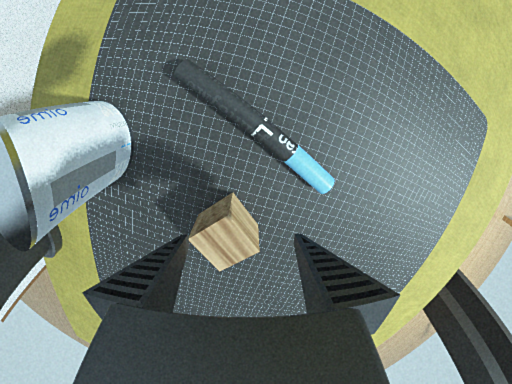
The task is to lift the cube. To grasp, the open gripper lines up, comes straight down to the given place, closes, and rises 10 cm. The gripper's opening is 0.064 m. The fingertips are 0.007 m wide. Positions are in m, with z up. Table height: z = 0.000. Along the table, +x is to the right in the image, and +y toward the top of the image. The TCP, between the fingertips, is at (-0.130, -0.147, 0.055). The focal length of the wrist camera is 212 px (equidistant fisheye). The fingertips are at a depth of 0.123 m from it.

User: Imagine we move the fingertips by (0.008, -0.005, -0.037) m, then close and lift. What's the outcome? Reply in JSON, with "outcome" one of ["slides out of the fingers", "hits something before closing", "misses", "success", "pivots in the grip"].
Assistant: {"outcome": "hits something before closing"}

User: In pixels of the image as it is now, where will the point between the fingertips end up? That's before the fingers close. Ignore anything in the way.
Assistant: (253, 216)

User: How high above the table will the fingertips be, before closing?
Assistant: 0.018 m
